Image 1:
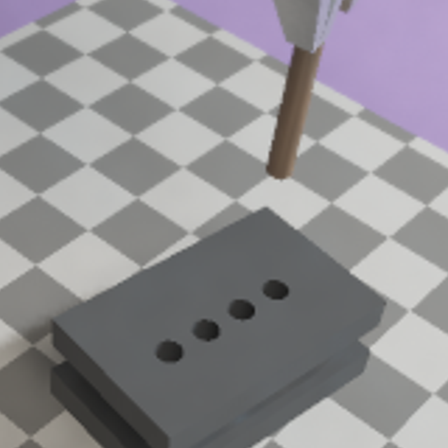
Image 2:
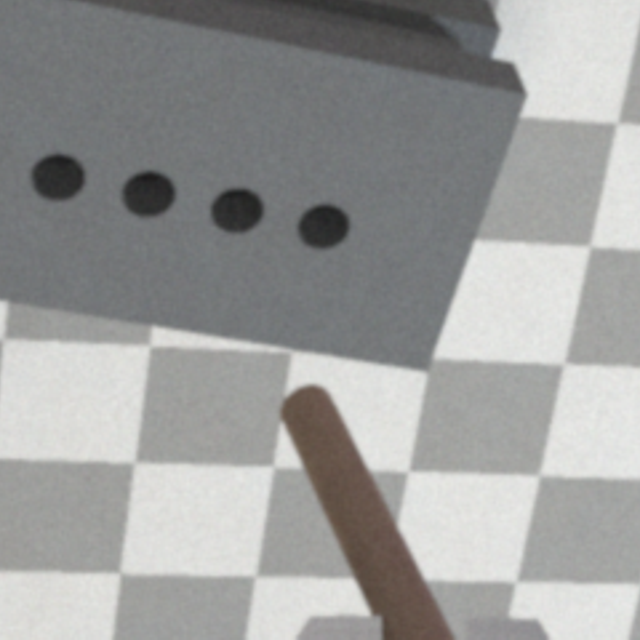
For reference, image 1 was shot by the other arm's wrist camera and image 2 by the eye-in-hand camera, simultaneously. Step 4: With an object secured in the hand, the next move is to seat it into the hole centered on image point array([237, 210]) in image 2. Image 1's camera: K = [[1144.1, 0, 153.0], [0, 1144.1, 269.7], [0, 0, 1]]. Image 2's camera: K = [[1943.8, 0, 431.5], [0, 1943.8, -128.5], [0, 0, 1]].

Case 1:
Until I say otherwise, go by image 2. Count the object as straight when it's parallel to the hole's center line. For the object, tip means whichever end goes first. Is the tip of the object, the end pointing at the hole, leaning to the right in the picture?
No
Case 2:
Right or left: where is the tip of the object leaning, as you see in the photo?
left
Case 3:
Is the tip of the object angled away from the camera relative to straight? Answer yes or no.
yes
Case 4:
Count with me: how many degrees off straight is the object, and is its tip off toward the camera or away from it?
2 degrees, away from the camera.
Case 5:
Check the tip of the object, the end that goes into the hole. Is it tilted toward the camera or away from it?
Away from it
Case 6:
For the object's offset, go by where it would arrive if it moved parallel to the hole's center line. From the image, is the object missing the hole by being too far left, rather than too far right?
No
